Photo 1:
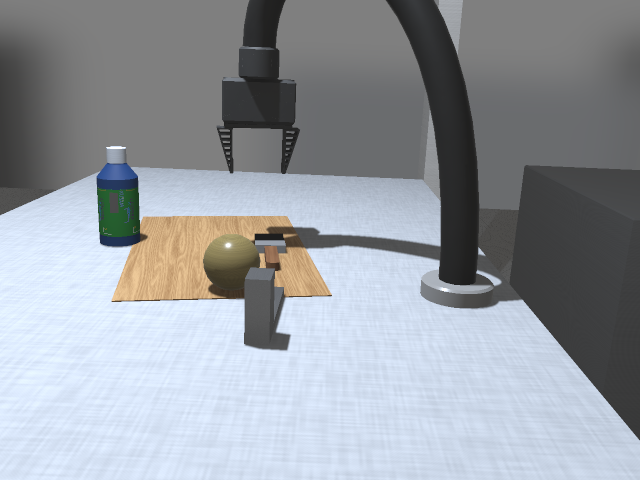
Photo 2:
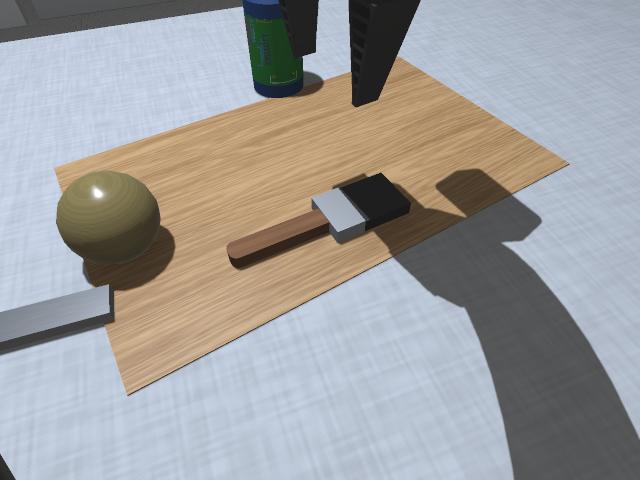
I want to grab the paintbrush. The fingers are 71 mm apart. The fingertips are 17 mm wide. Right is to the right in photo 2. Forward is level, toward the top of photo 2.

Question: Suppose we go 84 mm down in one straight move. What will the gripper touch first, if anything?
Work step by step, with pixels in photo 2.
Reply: Path of the gripper's tip: (332, 76) to (331, 173)
Height above the table: 118 mm to 34 mm
Nothing is in the way.
Answer: Nothing
